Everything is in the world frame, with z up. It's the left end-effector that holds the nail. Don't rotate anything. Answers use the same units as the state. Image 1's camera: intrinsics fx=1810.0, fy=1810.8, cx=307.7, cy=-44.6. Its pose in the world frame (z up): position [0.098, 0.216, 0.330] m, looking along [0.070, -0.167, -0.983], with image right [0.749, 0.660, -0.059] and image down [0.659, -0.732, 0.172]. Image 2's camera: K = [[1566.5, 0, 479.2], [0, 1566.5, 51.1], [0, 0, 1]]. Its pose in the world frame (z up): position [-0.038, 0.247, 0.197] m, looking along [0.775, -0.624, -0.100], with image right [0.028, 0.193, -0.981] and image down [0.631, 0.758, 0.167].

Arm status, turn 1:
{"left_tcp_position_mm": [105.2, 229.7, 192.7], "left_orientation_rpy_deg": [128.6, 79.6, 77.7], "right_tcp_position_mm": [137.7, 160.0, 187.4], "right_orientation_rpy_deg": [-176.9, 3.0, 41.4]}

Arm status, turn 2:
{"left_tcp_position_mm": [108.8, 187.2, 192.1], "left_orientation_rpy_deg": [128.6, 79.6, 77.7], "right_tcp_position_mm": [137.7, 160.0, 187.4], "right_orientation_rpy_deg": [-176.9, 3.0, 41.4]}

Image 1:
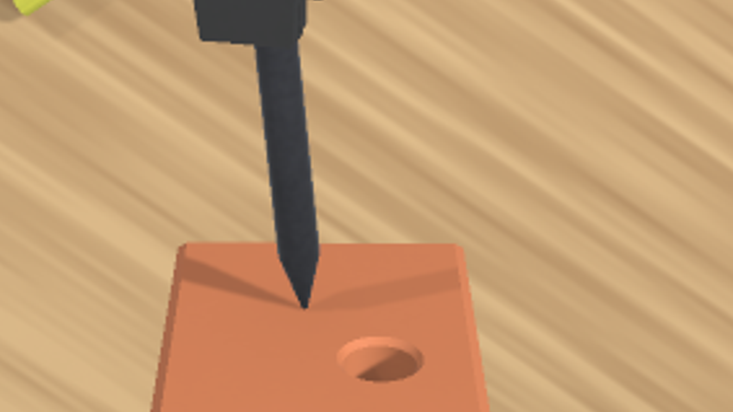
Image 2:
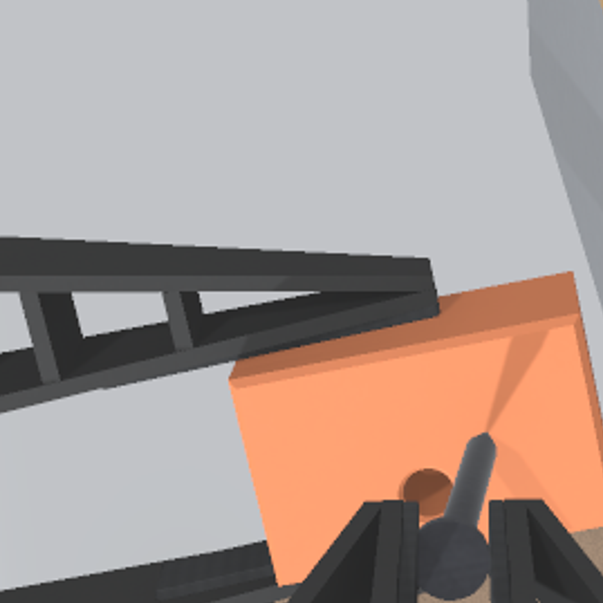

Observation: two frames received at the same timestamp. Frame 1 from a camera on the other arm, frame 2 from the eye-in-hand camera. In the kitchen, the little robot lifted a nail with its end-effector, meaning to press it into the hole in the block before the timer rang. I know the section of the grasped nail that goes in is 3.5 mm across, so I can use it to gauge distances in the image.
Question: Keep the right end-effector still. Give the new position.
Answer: [137.7, 160.0, 187.4]
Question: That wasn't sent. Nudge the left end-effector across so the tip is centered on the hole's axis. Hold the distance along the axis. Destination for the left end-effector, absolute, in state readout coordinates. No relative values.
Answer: [114.4, 190.7, 199.7]
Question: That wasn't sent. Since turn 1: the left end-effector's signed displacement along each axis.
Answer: [3.6, -42.5, -0.6]
